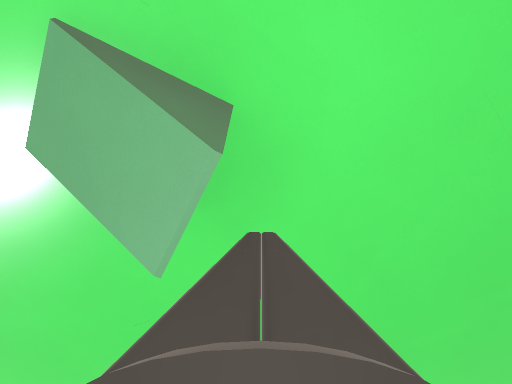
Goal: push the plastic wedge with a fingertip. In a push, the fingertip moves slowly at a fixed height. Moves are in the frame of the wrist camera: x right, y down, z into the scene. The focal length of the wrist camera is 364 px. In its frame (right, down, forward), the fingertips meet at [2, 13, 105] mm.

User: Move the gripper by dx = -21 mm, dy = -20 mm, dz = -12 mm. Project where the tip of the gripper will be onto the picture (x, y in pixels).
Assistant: [178, 162]

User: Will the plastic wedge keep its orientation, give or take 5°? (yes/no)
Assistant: no
